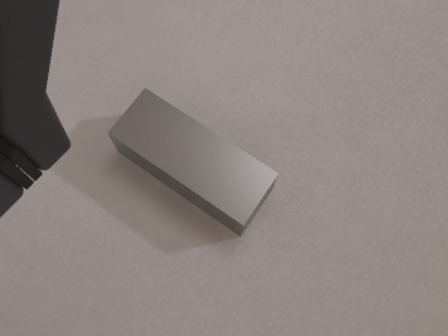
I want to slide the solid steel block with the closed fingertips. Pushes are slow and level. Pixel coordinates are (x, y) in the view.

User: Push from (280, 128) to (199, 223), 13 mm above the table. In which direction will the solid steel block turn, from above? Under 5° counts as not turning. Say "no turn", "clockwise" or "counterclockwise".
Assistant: clockwise
